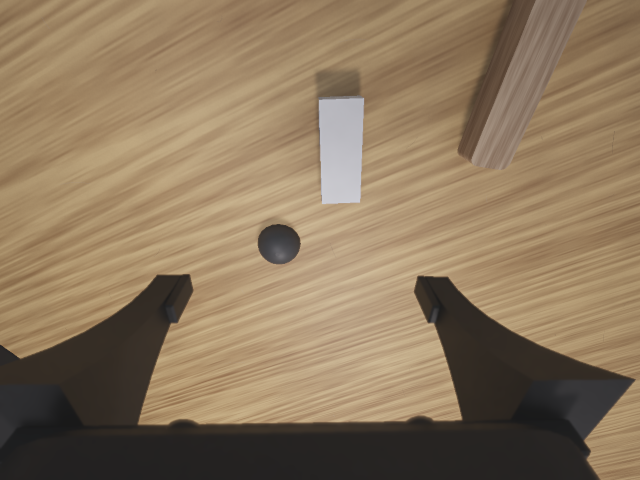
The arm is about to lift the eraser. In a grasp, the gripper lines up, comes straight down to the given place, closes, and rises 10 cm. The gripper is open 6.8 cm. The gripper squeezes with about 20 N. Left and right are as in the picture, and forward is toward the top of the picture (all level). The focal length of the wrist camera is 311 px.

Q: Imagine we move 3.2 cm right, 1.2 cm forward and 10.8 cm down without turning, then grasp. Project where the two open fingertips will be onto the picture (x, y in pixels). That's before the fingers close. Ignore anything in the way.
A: [303, 149] and [418, 152]

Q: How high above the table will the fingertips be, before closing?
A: 0.5 cm

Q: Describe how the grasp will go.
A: It's held firmly, and lifts cleanly.
